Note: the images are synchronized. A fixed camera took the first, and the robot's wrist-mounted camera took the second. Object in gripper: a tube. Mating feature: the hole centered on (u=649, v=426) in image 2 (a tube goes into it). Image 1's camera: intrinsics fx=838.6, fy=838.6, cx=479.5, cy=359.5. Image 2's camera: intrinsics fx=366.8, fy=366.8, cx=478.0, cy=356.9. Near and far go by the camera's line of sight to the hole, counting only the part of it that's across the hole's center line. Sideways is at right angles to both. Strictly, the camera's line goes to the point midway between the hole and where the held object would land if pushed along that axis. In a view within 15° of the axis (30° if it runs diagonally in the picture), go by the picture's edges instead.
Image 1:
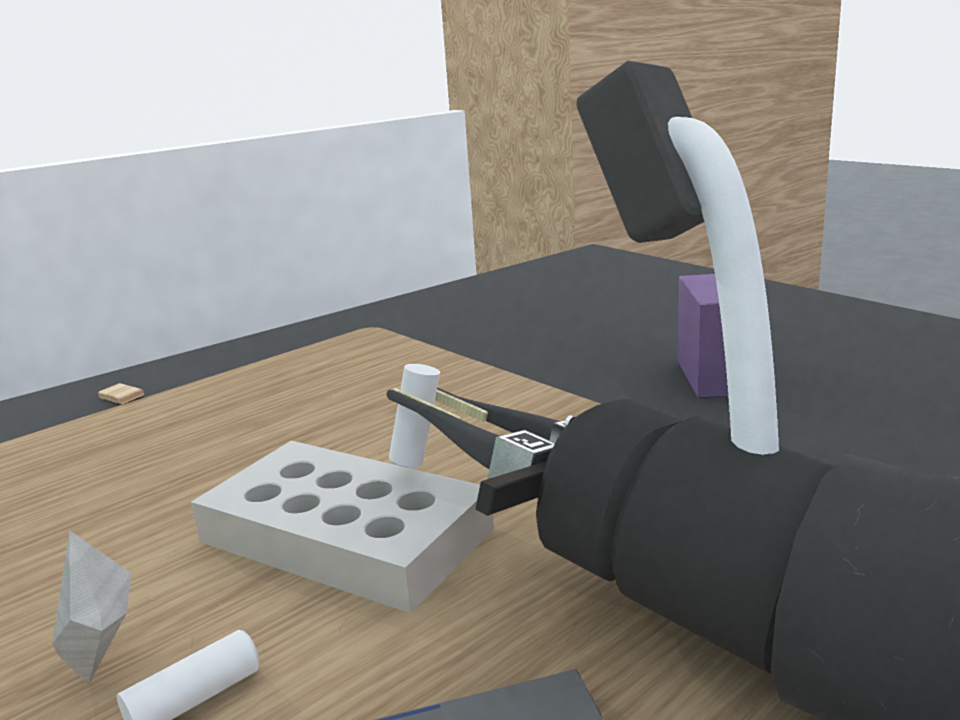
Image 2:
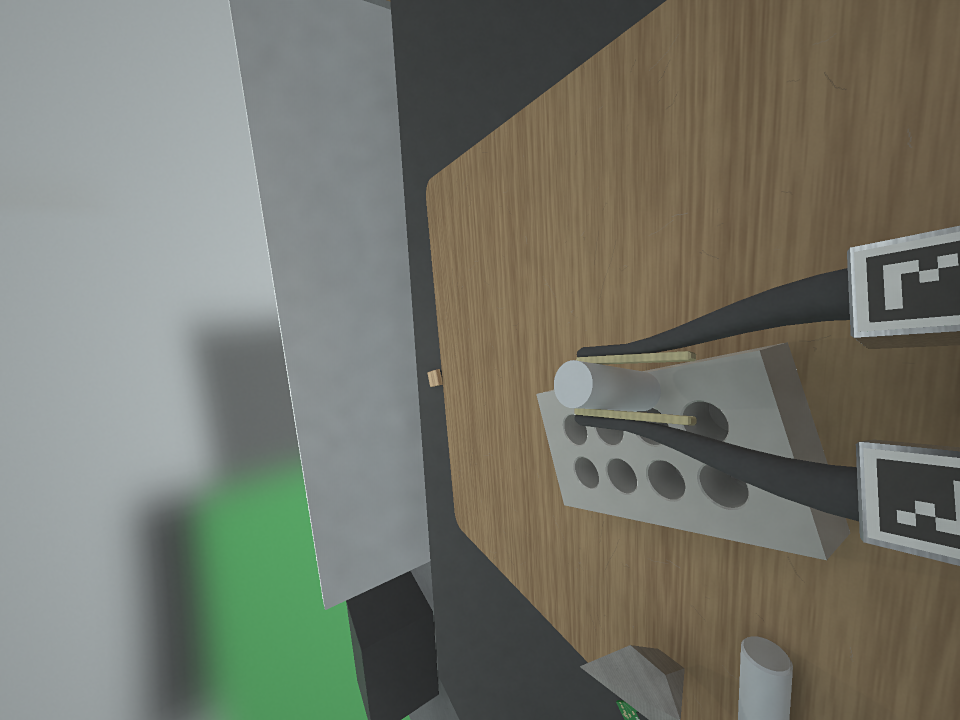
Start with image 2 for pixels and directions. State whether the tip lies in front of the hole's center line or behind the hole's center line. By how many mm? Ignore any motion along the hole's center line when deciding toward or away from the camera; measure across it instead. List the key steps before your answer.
Image 2: tip at [642, 391], hole at [649, 426]
Image 1: tip at [405, 461], hole at [374, 489]
Let g be the gap along the axis, d the offset away from image 2's camera, and s the offset downward in image 2
s ≈ -13.0 mm
In image 2 it looks -3.6 mm out along the axis: 0.63 g + 0.78 d + 0.05 s = -3.6
In image 1 it looks 14.6 mm across the axis (right is positive): -0.87 d - 0.49 s = 14.6
Solving: g = 7.0 mm, d = -9.5 mm
So: In front, 9.5 mm
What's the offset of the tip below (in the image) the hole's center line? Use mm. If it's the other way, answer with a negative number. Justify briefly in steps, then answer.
Tip at [642, 391], hole at [649, 426]
Gap along the axis ≈ 7.1 mm
Pushed straight in, it lands at [654, 387]
Its miss has a component of 35.0 px toward the top of the picture
Scale that way ≈ 2.69 px/mm
Offset = 35.0 / 2.69 = 13.0 mm
So: -13.0
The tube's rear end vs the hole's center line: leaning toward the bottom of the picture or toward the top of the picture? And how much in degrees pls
Up, 11°
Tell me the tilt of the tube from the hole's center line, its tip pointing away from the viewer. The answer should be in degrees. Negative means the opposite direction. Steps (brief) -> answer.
Tip at [642, 391]
30 mm back along its center line: [594, 386]
If it were straight, that would be at [586, 408]
The difference has a component of 13.5 px toward the viewer
At about 2.23 px/mm, that's 13.5 / 2.23 = 6.1 mm
Its rear end leans asin(6.1 / 30) = 12° that way, so its tip points away from the viewer
So: 12
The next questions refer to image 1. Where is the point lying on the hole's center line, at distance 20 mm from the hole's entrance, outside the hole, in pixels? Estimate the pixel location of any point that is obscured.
[368, 446]
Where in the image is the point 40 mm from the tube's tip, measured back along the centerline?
[421, 371]
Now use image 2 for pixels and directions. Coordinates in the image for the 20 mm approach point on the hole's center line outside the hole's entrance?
[616, 439]
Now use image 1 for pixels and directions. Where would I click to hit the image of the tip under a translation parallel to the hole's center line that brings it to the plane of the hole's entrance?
[407, 476]
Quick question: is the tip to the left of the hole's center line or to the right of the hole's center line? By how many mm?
Right, 14.4 mm
